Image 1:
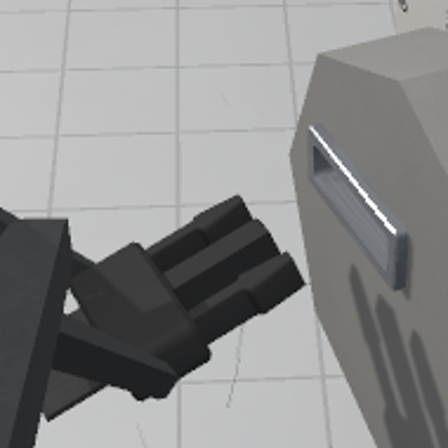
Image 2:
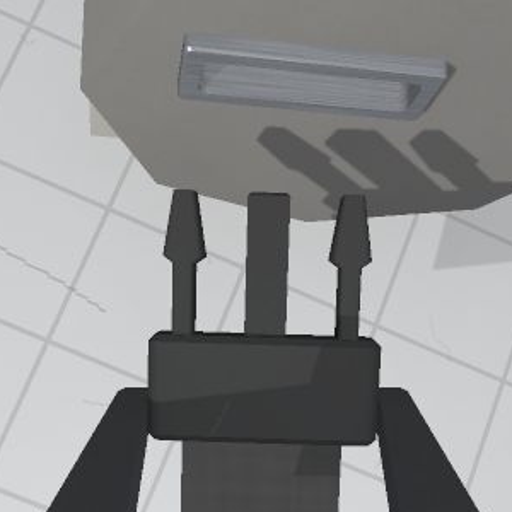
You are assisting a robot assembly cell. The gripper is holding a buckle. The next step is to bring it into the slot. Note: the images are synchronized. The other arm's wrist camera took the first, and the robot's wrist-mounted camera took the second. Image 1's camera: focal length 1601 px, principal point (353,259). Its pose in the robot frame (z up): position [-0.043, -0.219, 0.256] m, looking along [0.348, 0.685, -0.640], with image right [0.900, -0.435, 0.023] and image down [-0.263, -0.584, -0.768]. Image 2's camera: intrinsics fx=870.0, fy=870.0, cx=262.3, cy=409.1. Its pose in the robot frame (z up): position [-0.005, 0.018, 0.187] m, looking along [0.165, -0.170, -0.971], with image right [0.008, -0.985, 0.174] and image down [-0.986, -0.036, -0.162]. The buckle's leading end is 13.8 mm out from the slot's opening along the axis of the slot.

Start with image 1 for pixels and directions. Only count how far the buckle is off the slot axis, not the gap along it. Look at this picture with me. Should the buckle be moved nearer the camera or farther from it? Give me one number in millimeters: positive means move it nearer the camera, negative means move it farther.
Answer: +7.8 mm
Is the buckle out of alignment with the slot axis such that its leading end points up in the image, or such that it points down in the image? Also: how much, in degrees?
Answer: up, 15°
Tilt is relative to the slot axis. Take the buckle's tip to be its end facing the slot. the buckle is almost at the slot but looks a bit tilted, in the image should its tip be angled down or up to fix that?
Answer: its tip should be angled down.
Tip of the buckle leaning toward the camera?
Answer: Yes
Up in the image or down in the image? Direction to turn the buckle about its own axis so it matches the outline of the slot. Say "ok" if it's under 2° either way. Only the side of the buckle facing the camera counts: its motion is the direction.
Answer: down
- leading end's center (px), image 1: (271,238)
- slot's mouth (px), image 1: (349,206)
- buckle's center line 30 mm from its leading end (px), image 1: (133,321)
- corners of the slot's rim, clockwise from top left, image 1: (313,142), (388,238), (386,273), (313,176)
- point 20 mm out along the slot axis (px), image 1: (249,234)
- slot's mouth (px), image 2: (309,88)
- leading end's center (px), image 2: (269,194)
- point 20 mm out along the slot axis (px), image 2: (309,219)
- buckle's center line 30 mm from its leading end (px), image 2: (263,393)
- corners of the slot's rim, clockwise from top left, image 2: (202,61), (424,85), (405,112), (197,92)
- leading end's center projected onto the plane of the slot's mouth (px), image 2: (269,107)
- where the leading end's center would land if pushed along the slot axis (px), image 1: (337,219)
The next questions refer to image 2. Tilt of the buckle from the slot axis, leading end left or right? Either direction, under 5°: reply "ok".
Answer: ok
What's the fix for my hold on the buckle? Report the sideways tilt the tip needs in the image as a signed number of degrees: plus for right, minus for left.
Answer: -2°
